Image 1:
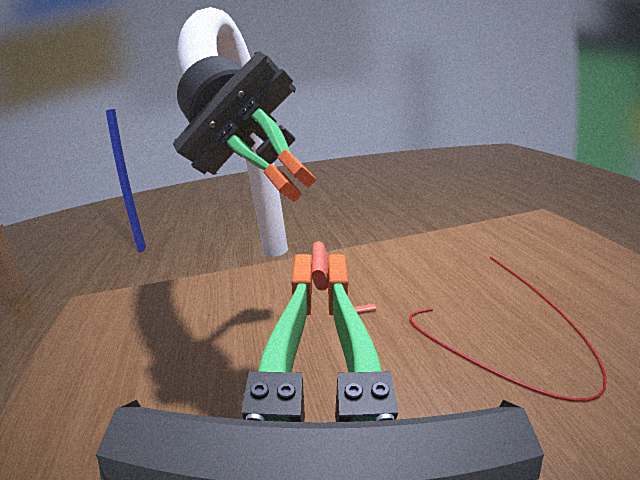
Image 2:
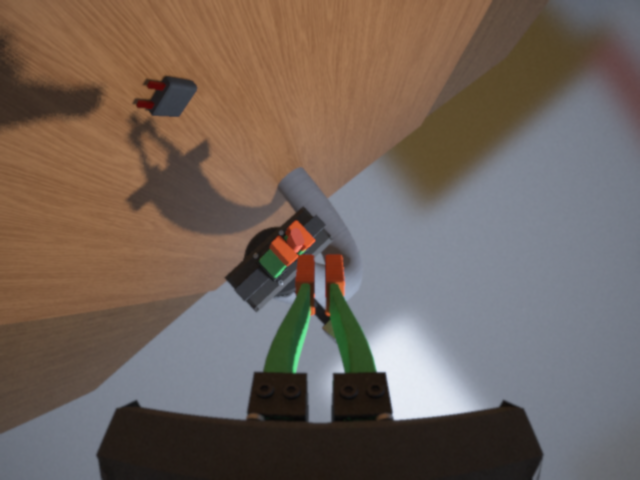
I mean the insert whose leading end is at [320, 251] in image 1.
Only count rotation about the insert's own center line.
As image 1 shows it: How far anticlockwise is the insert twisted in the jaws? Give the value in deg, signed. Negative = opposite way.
19
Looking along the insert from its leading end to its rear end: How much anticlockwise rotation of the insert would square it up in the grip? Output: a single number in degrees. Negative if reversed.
19
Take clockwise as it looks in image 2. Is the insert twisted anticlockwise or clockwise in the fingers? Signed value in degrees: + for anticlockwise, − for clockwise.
-19
